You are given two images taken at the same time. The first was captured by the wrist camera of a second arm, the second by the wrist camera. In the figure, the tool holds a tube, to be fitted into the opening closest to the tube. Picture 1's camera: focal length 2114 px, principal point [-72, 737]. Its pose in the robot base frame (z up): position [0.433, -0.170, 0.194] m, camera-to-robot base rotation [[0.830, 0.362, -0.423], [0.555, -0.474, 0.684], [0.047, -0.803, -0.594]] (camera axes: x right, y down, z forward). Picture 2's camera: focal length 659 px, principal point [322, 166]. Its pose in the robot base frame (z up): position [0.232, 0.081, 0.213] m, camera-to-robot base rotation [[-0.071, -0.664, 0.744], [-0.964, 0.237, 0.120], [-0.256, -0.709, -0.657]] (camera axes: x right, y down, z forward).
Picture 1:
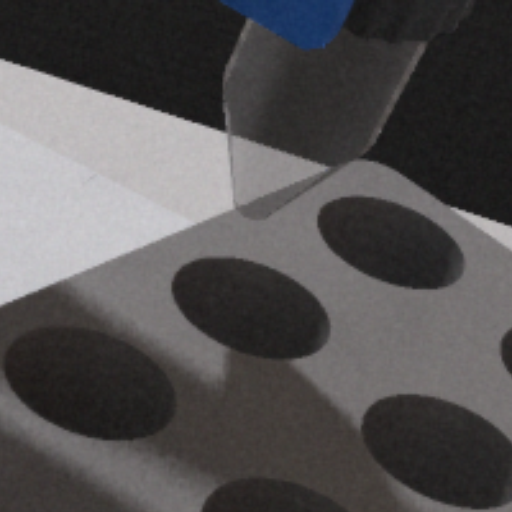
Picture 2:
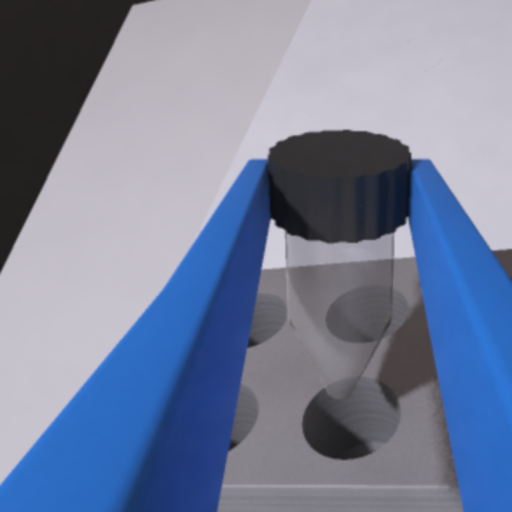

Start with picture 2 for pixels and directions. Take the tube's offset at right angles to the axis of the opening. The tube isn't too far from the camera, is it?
No, it isn't.
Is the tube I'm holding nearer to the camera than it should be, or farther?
It's nearer than it should be.
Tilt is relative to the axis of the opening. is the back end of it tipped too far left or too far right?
right
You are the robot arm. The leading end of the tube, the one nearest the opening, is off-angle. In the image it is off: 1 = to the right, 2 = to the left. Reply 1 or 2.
2
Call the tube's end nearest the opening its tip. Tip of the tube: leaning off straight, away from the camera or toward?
Toward
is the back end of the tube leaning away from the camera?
yes
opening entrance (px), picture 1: [251, 307]
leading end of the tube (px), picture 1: [252, 205]
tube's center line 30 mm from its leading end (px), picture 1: [325, 53]
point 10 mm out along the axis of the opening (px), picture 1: [273, 252]
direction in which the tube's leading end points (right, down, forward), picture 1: [-0.20, 0.47, 0.86]
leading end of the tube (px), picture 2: [340, 390]
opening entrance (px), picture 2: [351, 415]
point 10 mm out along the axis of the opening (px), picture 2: [342, 387]
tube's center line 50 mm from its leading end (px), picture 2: [339, 193]
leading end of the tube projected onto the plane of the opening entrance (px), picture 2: [353, 434]
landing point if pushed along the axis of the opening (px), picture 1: [219, 288]
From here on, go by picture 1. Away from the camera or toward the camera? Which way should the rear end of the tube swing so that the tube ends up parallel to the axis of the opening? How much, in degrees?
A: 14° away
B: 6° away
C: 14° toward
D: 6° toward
A
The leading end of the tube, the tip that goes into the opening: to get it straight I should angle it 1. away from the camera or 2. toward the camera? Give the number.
2
